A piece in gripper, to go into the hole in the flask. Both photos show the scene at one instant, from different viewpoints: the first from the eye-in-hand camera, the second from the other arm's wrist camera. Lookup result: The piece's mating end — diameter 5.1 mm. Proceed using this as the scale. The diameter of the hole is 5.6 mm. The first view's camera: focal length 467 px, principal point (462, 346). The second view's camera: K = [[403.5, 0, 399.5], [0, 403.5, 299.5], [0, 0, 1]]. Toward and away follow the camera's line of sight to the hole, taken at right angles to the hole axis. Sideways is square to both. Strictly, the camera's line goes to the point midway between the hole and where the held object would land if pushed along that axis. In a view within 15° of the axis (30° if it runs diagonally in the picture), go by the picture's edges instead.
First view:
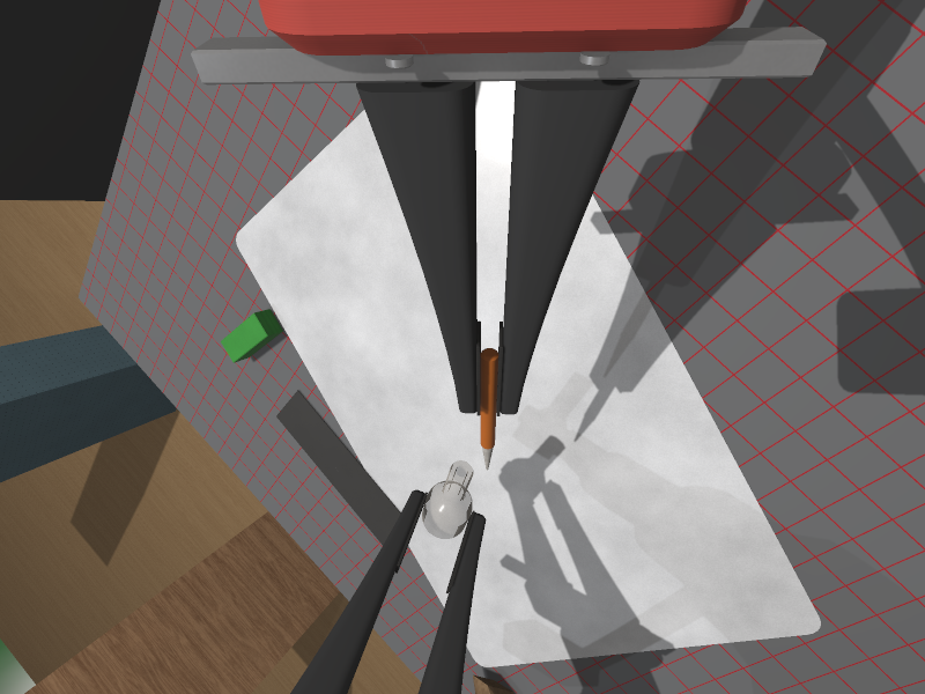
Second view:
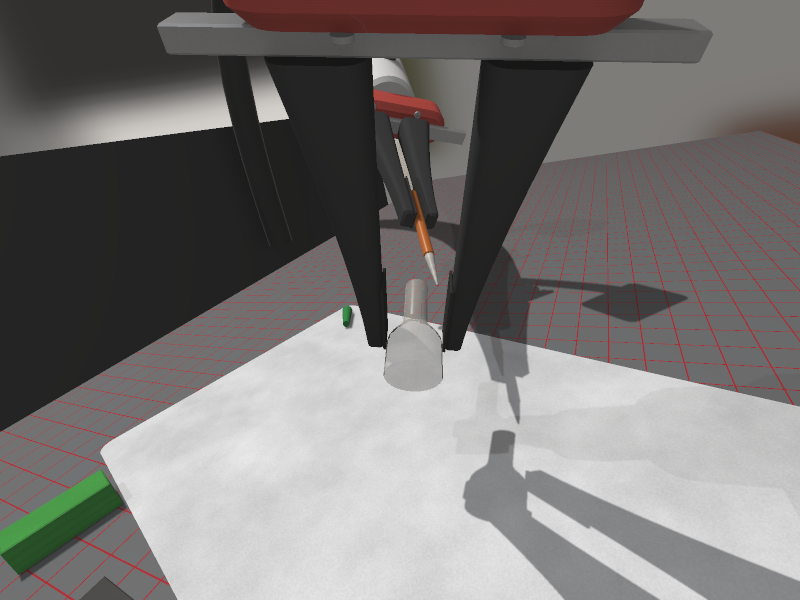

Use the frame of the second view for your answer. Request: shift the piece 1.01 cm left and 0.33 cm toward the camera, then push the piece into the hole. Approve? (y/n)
No. Swing the piece's tail end 11.7° right and 3.2° away from the camera, pivoting on its tip. Then make that move, and push it straight in.
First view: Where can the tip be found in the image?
(487, 469)
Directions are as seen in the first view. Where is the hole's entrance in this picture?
(461, 471)
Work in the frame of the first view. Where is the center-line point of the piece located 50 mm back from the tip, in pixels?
(488, 401)
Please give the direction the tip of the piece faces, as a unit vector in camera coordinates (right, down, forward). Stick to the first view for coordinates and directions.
[0.03, 0.69, 0.73]
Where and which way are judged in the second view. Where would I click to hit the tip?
(437, 285)
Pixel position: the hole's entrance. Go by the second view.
(416, 286)
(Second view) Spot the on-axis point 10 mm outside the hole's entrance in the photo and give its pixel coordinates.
(417, 272)
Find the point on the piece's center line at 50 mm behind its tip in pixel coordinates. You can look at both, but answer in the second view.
(419, 220)
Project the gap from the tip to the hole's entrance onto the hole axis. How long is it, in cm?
0.45 cm
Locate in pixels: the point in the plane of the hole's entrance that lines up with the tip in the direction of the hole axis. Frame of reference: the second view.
(437, 291)
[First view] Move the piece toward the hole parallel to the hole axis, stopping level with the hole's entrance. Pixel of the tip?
(485, 473)
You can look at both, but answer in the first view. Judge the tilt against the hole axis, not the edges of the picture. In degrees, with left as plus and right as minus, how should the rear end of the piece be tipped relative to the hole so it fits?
-11.6°
